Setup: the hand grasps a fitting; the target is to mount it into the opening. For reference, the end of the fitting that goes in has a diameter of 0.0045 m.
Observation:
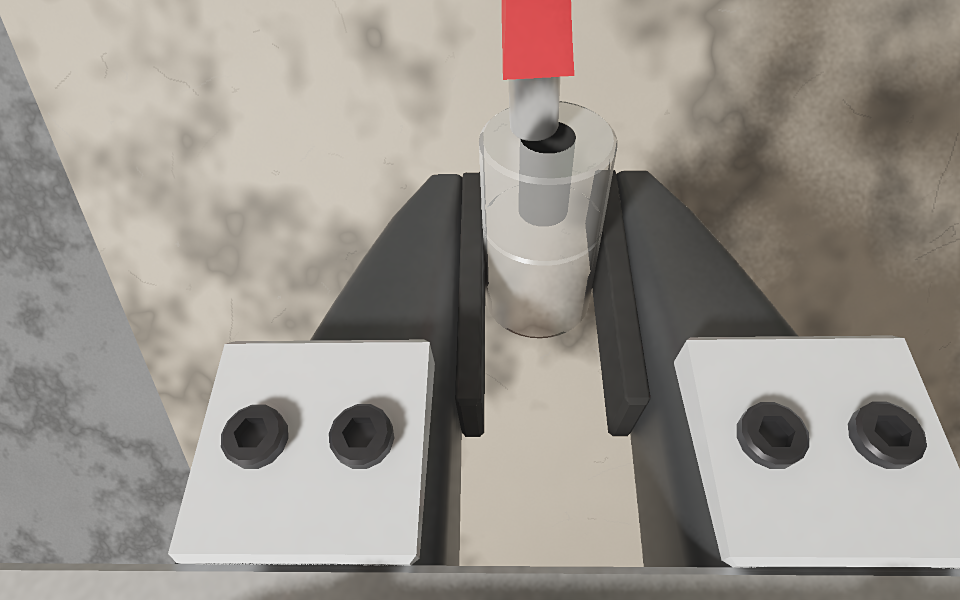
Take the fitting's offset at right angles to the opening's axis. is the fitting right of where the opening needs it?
no

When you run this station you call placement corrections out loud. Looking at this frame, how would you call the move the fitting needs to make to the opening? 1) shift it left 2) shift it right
2

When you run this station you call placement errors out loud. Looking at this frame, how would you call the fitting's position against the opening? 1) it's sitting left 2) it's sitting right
1

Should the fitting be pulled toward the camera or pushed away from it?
pulled

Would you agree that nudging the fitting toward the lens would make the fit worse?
No

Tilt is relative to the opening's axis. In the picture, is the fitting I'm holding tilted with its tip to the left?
No

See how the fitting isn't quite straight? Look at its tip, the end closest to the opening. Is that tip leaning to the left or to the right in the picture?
Right

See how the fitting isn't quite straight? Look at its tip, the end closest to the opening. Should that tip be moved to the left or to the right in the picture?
Left
